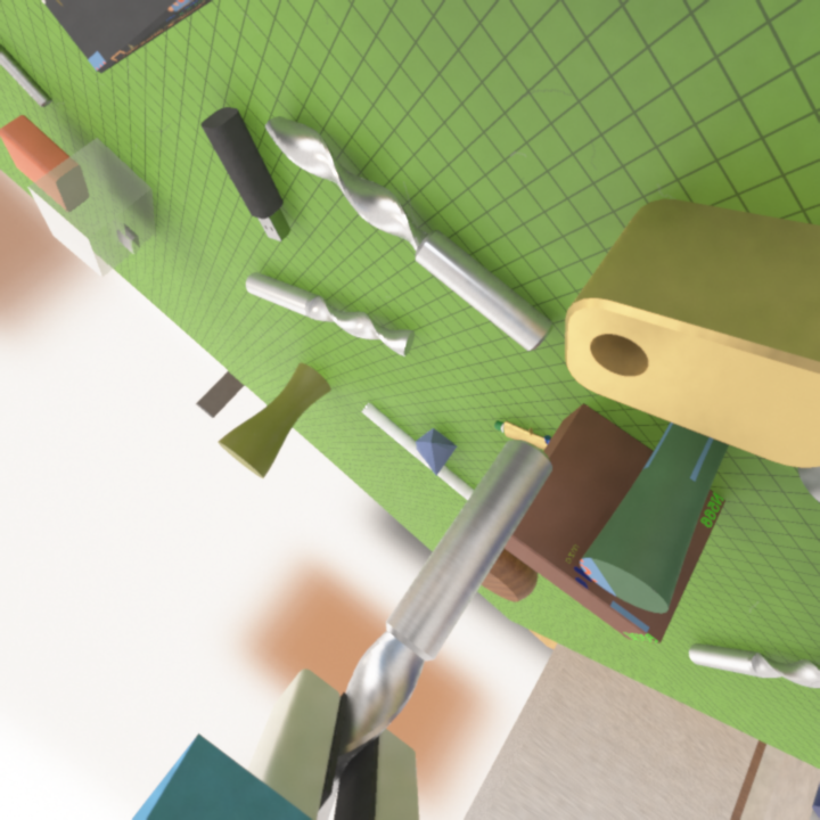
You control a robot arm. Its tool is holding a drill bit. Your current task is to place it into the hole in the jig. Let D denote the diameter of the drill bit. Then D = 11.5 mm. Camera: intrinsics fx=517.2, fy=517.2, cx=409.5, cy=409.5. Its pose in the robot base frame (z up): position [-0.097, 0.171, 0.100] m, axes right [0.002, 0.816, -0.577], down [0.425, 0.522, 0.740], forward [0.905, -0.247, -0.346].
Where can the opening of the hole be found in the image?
[618, 355]

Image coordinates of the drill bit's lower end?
[531, 452]

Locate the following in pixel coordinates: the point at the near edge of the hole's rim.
[629, 339]

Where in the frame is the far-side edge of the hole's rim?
[608, 370]

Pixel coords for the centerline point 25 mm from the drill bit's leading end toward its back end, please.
[470, 546]

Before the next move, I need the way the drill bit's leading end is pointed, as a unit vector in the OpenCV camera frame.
[0.58, -0.75, 0.32]

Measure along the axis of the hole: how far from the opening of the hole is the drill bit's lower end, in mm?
21.3 mm

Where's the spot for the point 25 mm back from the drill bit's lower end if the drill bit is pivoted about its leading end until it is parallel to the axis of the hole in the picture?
[470, 546]

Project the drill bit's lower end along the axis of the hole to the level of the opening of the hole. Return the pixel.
[576, 383]

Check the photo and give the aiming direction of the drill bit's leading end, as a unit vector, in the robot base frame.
[-0.03, 0.00, -1.00]

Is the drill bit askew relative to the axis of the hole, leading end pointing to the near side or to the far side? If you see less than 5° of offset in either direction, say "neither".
neither

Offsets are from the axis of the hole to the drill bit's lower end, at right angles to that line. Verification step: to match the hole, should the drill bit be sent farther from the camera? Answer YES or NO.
NO

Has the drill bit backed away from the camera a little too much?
Yes

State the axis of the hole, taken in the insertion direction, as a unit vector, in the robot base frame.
[0.00, 0.00, -1.00]

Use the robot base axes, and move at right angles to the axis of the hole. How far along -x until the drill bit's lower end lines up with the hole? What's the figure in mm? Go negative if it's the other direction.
16.5
